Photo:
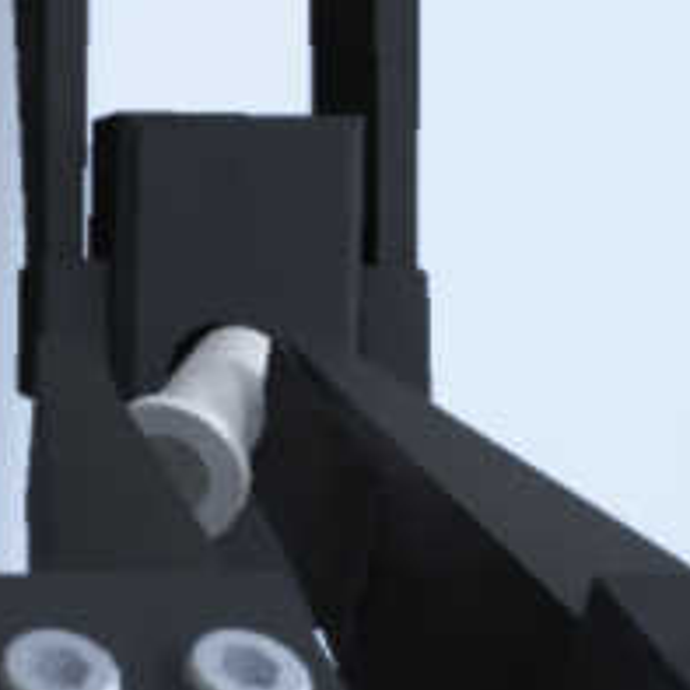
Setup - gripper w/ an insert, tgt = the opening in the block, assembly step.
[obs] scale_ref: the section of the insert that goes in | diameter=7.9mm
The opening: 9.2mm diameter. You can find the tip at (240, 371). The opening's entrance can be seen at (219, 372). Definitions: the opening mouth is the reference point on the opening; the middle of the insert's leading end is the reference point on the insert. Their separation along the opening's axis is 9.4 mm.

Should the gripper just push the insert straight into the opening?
Not yet. Tilt the insert's back end 26.7° right and 13.2° up in the image, pivoting on its tip. Shift the insert 1 mm down in the image. Then guide it straight in.

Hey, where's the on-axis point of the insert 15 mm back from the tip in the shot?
(193, 437)

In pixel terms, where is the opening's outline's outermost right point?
(270, 373)

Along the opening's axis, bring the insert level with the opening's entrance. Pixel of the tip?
(214, 358)

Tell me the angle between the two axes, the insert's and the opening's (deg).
30.3
